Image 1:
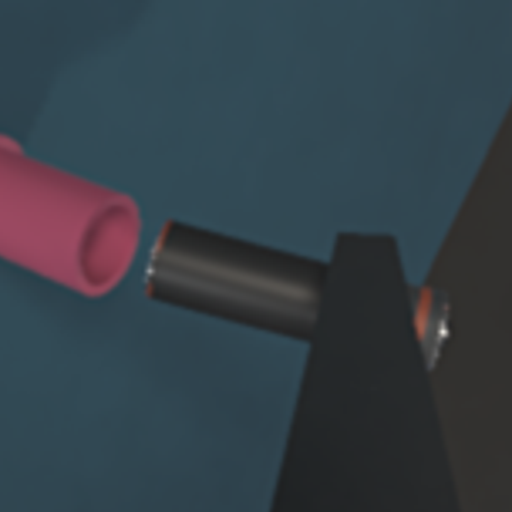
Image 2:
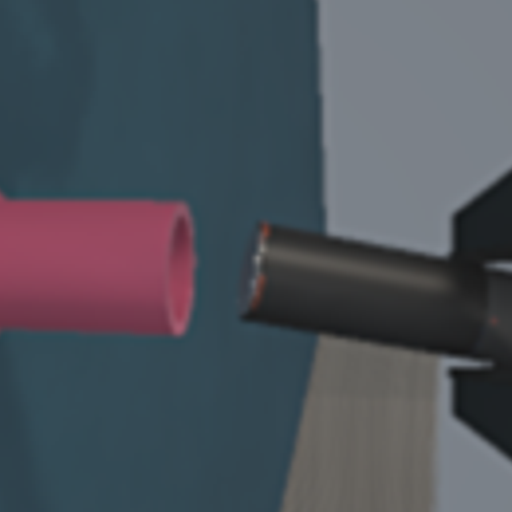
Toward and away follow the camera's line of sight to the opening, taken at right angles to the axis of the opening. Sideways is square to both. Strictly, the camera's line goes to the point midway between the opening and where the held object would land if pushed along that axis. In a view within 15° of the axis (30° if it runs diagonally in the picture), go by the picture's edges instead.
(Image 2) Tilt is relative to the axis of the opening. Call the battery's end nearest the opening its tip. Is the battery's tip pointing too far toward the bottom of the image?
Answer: No
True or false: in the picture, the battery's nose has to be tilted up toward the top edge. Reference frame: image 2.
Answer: False
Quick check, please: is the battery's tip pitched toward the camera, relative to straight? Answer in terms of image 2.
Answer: Yes
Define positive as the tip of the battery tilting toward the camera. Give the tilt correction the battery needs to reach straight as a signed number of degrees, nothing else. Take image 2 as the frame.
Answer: -19
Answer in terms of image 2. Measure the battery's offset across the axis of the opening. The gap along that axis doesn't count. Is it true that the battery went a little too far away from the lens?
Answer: Yes
